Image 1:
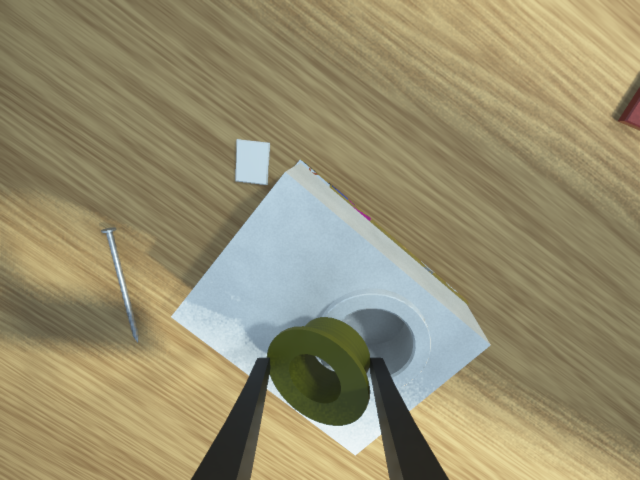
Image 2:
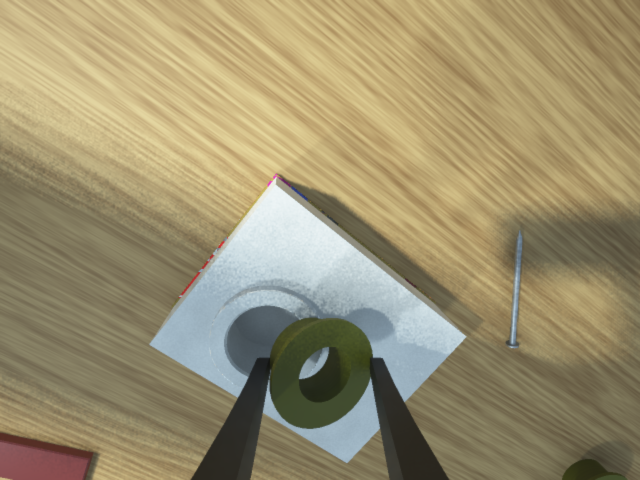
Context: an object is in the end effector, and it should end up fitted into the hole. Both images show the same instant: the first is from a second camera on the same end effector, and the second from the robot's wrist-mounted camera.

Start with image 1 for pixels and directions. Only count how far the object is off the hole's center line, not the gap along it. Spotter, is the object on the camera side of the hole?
Yes

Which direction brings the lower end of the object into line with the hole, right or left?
Right

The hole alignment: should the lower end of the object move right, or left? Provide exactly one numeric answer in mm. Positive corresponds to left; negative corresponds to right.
-15.1

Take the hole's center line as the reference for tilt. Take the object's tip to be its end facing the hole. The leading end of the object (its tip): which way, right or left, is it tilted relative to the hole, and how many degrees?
Right, 20°

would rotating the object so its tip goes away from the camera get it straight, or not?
yes
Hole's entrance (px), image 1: [372, 345]
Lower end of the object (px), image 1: [334, 350]
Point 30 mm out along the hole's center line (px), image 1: [375, 398]
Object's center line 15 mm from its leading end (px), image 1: [316, 375]
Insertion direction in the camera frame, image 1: [0.11, -0.30, 0.95]
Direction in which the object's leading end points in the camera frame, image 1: [0.45, -0.34, 0.83]
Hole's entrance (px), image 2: [267, 343]
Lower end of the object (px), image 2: [305, 353]
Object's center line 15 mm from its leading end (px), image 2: [323, 372]
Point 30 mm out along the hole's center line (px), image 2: [264, 391]
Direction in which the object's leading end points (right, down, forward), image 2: [-0.45, -0.15, 0.88]
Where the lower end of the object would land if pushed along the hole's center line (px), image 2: [304, 344]
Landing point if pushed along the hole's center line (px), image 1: [335, 340]

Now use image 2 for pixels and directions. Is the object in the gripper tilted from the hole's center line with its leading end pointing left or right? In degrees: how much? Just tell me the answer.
Left, 20°

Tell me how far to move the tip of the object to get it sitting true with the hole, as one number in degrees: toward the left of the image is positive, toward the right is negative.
-20°

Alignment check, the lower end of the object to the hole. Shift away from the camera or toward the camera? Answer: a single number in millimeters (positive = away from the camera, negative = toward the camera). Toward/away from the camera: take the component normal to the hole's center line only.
-1.5

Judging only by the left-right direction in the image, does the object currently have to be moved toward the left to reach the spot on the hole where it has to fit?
Yes

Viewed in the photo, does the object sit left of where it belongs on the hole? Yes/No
No
